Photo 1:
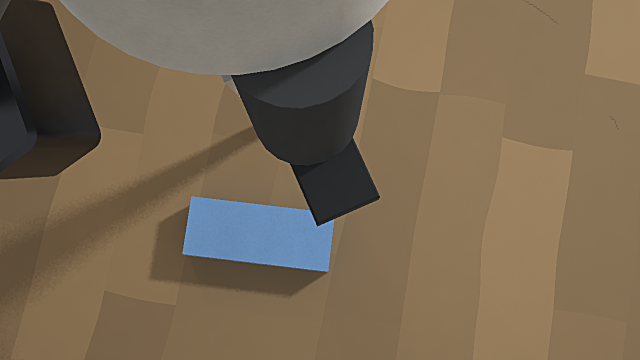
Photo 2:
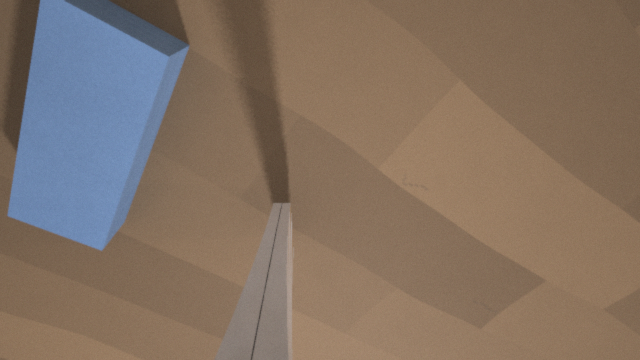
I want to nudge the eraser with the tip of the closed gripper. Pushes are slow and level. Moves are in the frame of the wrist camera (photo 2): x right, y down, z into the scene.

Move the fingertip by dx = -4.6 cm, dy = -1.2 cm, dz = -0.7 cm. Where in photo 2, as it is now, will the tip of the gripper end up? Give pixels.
(100, 182)

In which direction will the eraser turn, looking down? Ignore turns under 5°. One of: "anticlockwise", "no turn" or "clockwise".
clockwise
